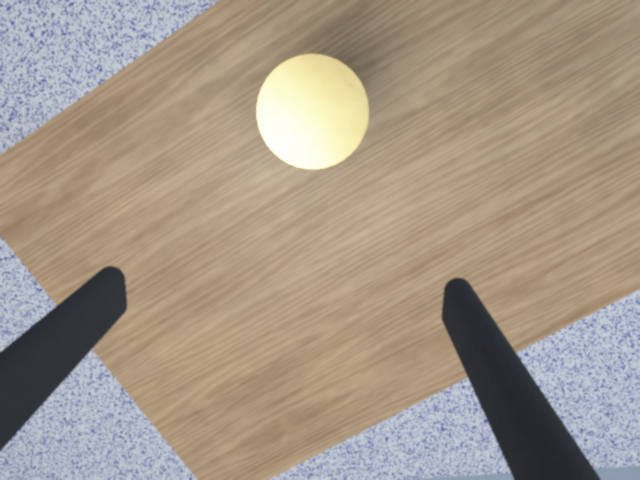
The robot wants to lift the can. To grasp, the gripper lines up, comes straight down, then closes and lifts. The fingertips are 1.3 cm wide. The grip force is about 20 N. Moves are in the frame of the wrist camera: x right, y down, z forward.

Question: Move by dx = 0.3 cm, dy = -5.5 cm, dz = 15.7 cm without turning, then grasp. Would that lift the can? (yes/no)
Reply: no

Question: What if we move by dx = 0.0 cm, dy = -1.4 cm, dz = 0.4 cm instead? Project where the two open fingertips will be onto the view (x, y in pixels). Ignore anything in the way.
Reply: (135, 229) and (437, 239)

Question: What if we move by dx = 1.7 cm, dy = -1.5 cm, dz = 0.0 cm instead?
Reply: (199, 228) and (512, 238)

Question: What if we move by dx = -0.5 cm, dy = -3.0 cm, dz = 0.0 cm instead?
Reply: (106, 163) and (418, 173)

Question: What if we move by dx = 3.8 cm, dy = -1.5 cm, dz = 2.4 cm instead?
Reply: (290, 229) and (554, 238)
